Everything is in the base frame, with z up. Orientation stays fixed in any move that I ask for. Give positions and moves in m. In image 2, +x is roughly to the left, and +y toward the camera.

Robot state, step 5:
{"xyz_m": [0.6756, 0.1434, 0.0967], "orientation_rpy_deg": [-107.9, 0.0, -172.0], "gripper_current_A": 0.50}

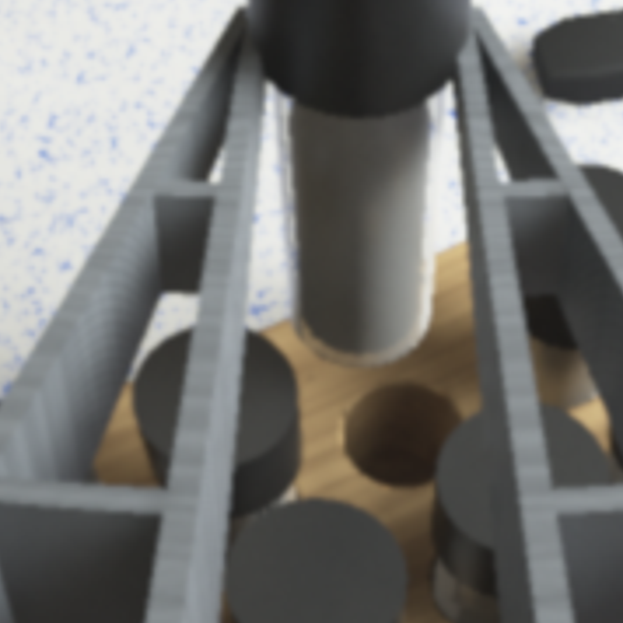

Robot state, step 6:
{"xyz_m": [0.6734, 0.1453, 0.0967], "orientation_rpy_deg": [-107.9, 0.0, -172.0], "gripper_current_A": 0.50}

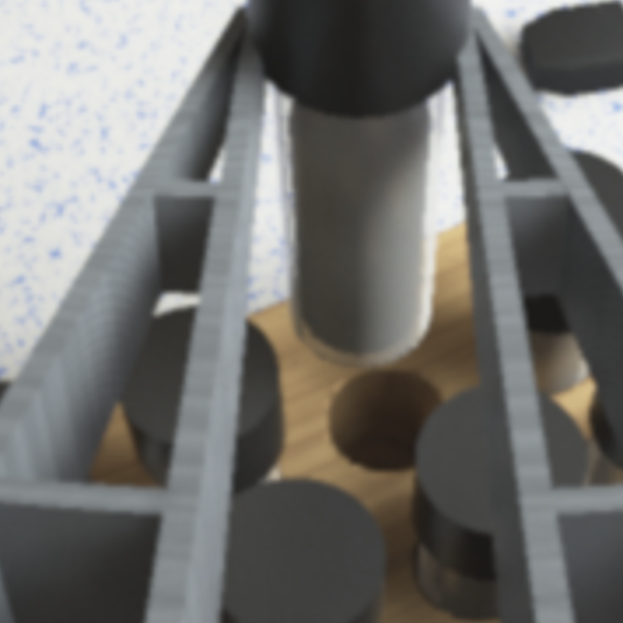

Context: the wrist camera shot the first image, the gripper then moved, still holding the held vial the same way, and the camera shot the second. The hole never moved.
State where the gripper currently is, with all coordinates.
[0.6734, 0.1453, 0.0967]

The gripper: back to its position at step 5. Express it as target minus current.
[0.0022, -0.0019, 0.0000]

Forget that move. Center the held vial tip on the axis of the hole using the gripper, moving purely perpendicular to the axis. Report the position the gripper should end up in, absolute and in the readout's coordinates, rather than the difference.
[0.6707, 0.1396, 0.0967]
